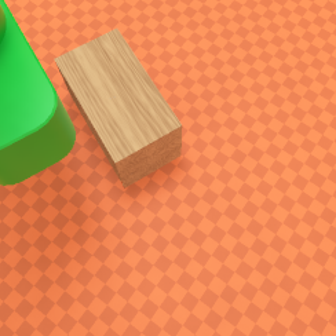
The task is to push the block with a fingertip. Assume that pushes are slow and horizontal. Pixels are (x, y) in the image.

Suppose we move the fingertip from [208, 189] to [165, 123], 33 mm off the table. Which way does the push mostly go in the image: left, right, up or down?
up

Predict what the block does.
It slides, and turns counterclockwise by about 10° (seen from above).
